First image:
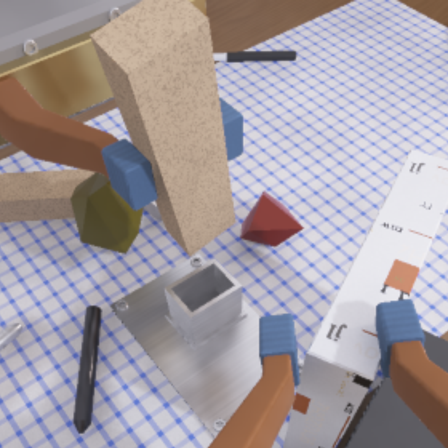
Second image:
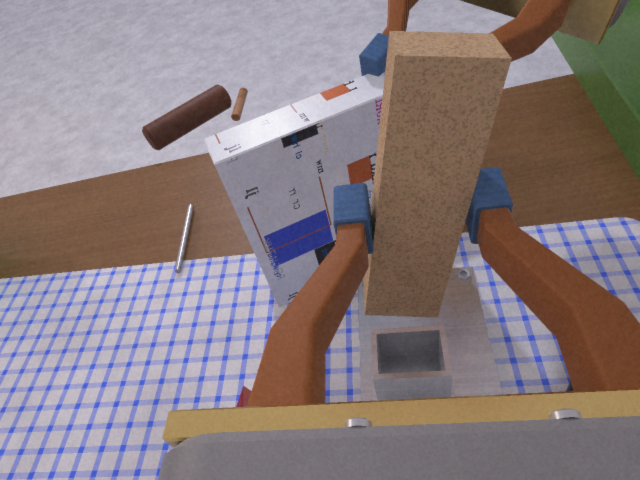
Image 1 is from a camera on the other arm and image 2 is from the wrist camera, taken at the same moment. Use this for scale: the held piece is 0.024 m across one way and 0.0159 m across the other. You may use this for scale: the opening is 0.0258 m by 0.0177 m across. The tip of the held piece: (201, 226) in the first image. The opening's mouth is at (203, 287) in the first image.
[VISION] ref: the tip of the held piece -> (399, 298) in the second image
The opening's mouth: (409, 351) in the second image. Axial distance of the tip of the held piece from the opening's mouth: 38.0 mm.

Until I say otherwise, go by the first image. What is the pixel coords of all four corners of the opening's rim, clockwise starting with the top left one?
(170, 288), (213, 263), (235, 285), (191, 312)

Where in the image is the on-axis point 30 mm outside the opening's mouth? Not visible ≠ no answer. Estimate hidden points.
(198, 242)

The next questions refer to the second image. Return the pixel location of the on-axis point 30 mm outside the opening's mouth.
(406, 311)

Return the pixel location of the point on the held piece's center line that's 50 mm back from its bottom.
(422, 174)

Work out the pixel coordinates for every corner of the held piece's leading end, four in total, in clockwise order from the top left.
(363, 280), (430, 282), (437, 317), (364, 315)

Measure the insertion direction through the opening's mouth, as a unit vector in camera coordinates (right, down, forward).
[0.18, 0.65, 0.74]

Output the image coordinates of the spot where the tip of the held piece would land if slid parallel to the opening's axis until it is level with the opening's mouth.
(404, 350)

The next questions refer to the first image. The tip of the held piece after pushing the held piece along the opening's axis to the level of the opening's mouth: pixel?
(207, 285)

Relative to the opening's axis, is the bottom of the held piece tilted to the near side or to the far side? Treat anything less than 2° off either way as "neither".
far side

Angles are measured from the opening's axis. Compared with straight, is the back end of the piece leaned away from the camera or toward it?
Toward the camera

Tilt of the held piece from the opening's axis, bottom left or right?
right

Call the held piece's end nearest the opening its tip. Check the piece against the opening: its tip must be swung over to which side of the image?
Left

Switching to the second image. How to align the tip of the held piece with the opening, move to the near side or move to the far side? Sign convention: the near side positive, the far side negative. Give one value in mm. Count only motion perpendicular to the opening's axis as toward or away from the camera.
0

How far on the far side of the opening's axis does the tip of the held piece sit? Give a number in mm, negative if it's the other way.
0
